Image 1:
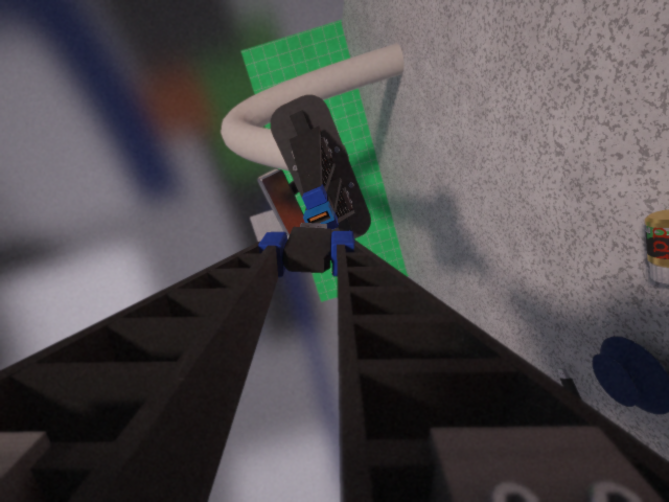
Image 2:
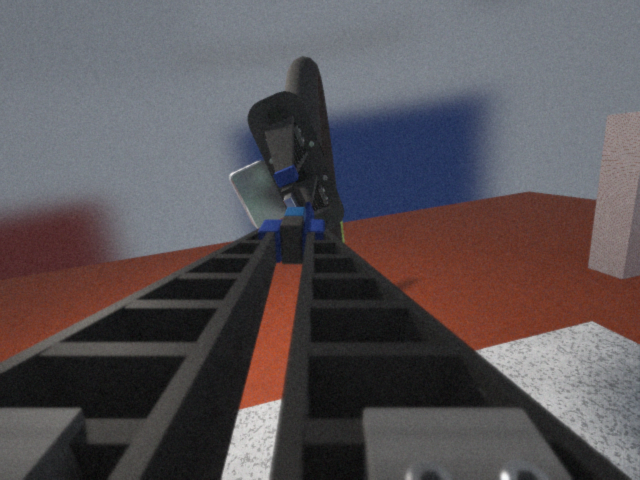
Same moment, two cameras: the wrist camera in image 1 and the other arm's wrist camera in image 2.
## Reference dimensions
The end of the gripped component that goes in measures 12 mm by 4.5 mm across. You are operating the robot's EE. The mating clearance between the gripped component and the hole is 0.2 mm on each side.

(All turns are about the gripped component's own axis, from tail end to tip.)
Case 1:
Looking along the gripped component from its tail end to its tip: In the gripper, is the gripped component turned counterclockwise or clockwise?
clockwise
